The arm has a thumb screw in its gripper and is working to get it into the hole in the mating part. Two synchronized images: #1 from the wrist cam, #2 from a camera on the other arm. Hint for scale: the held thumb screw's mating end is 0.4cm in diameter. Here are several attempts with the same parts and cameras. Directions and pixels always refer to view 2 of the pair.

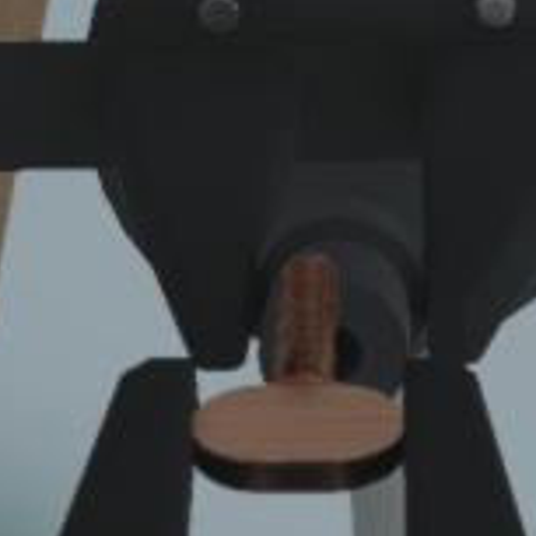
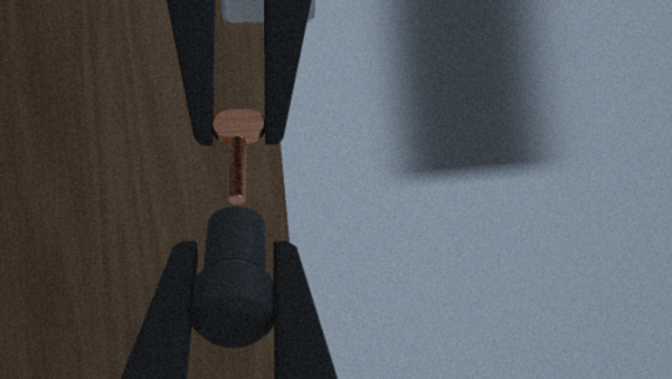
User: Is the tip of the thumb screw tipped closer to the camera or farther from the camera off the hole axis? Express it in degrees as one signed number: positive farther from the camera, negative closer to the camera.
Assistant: 12

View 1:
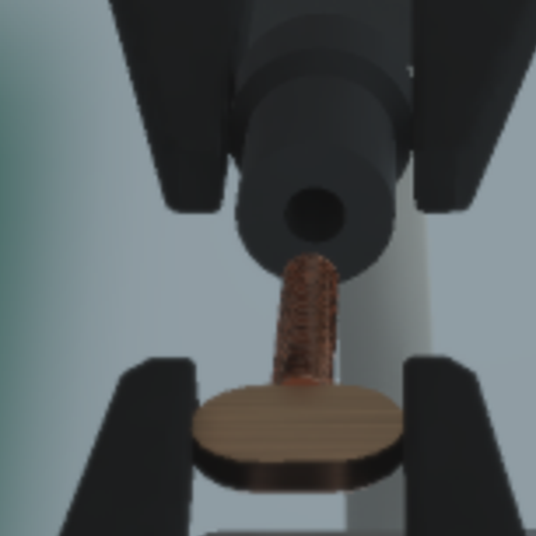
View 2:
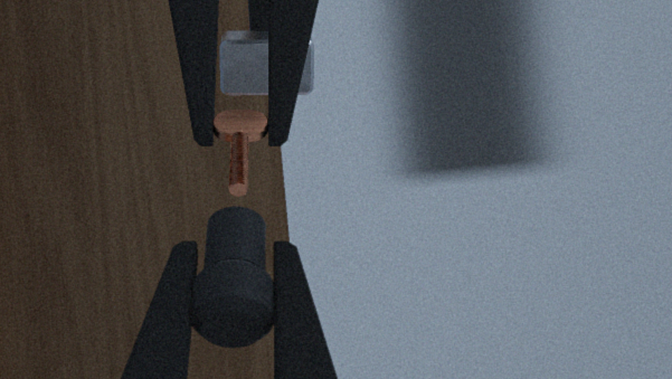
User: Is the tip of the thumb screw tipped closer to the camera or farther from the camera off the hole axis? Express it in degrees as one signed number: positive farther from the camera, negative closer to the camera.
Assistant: 0
